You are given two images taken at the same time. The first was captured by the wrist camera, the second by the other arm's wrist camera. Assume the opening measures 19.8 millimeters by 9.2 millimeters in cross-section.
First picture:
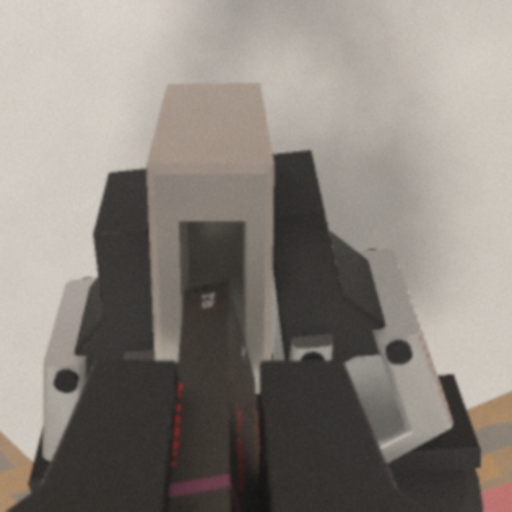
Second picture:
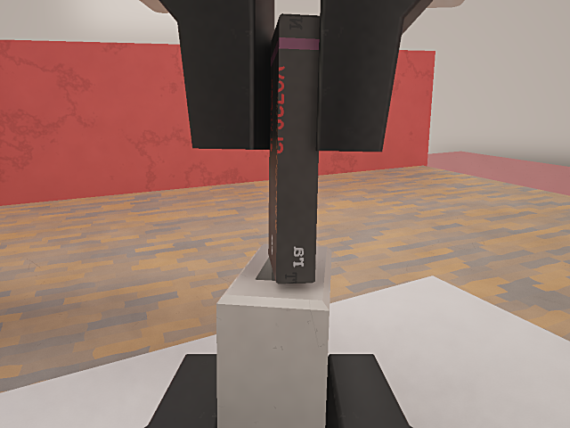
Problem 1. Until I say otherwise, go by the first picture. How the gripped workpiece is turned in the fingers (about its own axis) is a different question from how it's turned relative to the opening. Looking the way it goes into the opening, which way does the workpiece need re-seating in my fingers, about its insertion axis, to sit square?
Clockwise
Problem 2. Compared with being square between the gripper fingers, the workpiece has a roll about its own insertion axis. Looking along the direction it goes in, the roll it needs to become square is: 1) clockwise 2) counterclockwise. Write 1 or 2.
1
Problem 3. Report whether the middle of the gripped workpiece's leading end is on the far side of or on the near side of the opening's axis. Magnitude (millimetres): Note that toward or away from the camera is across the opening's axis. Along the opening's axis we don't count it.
Far side, 7 mm
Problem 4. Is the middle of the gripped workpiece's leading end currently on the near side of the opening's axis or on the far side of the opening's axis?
Far side
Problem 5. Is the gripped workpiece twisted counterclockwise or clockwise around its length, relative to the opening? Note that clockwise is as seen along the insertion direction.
Counterclockwise
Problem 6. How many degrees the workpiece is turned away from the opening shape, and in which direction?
13° counterclockwise
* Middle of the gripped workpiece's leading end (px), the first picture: (220, 333)
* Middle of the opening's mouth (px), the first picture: (213, 285)
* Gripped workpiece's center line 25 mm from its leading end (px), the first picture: (219, 468)
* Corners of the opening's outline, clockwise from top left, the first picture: (178, 221), (246, 220), (246, 345), (182, 345)
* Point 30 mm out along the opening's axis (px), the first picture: (209, 438)
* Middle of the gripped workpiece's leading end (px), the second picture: (289, 268)
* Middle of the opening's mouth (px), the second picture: (288, 265)
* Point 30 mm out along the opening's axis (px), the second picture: (291, 105)
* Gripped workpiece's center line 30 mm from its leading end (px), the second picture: (292, 92)
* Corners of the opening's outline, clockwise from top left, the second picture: (272, 251), (314, 253), (308, 282), (254, 279)
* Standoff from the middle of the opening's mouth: 1 mm
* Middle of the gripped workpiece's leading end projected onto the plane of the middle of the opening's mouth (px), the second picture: (288, 276)
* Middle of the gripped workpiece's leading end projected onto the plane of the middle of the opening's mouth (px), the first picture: (220, 327)
